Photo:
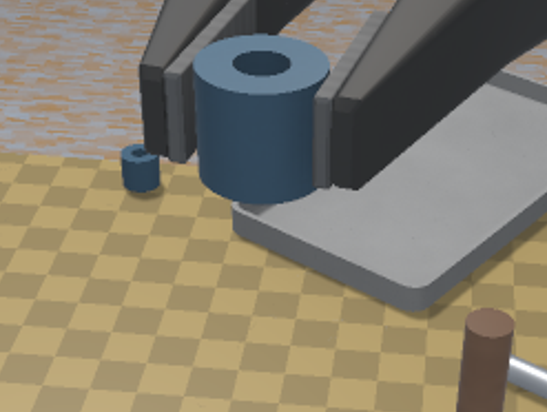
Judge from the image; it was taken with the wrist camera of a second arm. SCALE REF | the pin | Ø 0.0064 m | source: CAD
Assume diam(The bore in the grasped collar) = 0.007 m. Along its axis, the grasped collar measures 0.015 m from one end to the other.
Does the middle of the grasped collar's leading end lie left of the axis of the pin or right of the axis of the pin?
Left
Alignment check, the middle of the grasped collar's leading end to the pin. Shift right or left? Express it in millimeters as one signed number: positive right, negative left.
29.8
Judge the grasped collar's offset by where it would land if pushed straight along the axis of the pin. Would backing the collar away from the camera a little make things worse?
Yes
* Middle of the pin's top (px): [490, 322]
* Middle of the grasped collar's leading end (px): [263, 172]
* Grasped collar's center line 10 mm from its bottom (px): [262, 100]
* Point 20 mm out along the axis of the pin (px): [506, 187]
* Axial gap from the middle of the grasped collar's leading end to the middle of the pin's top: 15.3 mm
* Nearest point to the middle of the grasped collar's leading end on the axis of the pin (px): [502, 221]
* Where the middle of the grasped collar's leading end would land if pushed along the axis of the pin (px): [264, 272]
